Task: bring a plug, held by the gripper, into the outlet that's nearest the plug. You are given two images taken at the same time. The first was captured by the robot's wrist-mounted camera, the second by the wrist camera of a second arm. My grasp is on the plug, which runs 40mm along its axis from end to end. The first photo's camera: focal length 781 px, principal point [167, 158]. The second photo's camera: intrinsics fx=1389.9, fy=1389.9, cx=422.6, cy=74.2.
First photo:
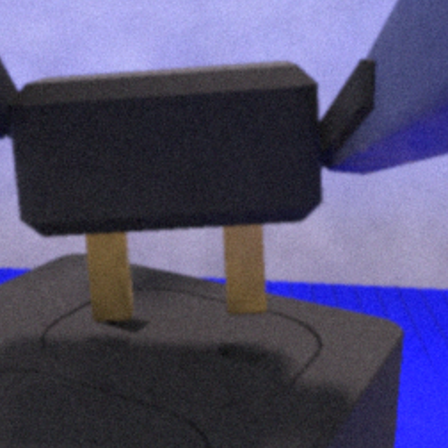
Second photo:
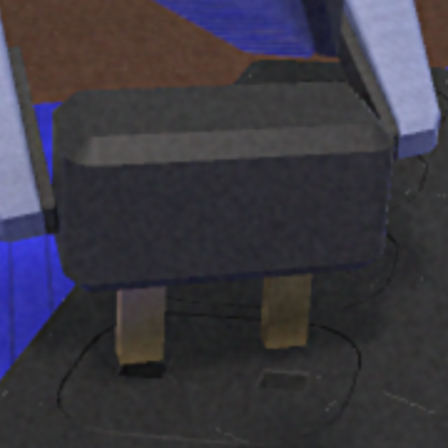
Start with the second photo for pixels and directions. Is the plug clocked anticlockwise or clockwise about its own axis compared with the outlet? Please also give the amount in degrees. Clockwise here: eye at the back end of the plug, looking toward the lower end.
28° anticlockwise
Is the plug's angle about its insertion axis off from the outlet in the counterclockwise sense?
Yes.
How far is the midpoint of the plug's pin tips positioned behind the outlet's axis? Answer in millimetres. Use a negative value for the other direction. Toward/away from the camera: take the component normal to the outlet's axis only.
0
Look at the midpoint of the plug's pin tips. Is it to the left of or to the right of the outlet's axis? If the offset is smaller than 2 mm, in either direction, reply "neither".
neither
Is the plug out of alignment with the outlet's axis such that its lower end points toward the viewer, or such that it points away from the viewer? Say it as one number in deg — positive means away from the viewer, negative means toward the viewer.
2
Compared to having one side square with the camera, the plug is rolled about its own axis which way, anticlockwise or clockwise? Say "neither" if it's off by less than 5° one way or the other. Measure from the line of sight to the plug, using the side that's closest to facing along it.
Anticlockwise
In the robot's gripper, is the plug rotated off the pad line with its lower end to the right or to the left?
Left
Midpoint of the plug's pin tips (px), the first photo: [180, 314]
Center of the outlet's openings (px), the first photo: [180, 337]
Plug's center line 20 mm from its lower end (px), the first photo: [171, 195]
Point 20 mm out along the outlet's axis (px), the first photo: [182, 220]
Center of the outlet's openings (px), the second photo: [212, 373]
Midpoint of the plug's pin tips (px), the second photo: [212, 350]
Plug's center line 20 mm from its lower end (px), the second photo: [218, 232]
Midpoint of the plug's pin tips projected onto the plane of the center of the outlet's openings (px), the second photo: [213, 373]
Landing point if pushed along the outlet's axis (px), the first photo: [179, 337]
